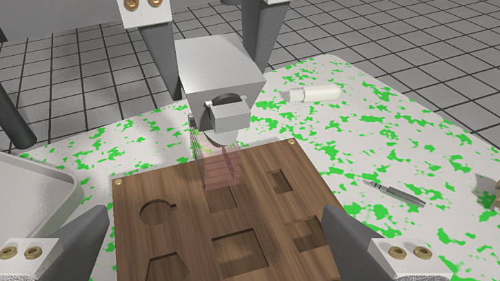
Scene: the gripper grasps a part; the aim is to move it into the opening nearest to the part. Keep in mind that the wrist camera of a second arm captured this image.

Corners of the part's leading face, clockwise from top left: [199, 167], [219, 162], [228, 185], [206, 190]
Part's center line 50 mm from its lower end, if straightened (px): [207, 116]
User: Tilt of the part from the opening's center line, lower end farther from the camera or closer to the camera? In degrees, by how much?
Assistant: Farther, 3°
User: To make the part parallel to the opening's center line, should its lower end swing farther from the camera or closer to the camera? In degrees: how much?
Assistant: Closer, 3°
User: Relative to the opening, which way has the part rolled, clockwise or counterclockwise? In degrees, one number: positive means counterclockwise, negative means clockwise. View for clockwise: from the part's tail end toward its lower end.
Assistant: 0
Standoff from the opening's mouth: 23.4 mm
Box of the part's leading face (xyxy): [199, 162, 228, 190]
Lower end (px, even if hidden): [213, 176]
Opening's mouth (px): [218, 196]
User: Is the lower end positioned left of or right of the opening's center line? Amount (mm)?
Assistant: Left, 2.6 mm
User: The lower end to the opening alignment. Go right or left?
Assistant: Right
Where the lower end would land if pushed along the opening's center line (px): [215, 197]
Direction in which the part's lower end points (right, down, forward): [0.00, 0.62, 0.79]
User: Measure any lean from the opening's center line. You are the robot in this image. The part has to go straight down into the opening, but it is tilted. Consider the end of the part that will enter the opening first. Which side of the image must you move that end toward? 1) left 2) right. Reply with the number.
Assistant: 2
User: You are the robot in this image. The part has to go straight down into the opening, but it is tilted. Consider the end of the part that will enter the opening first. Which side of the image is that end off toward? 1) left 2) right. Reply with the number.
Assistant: 1
